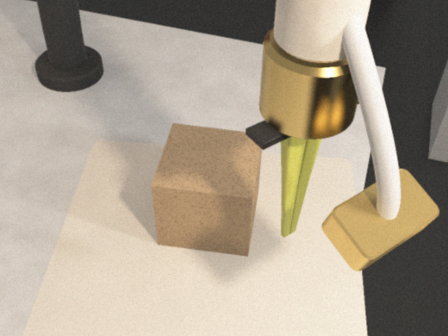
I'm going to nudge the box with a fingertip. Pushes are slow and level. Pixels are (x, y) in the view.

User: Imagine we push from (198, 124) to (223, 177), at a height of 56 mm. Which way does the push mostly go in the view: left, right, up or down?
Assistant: down

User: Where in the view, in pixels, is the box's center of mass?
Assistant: (210, 189)

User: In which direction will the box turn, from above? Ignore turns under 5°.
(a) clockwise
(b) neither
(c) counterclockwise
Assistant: a
